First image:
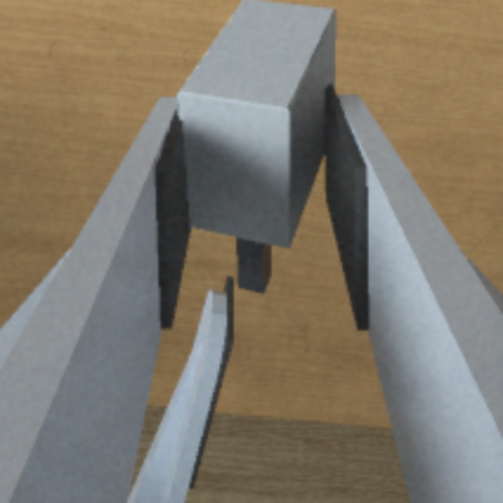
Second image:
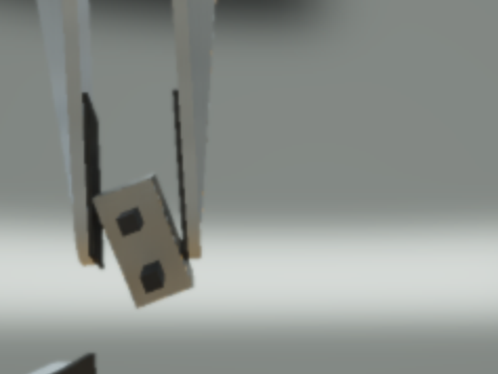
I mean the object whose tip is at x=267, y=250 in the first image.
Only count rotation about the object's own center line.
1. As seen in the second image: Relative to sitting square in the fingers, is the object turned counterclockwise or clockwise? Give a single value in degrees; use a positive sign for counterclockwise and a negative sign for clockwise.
+17
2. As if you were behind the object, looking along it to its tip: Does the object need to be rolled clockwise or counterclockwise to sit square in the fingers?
Counterclockwise
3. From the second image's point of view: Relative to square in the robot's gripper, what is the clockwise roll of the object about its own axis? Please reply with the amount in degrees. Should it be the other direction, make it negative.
-17
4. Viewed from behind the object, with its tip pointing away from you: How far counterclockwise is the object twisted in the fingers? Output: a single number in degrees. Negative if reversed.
-17
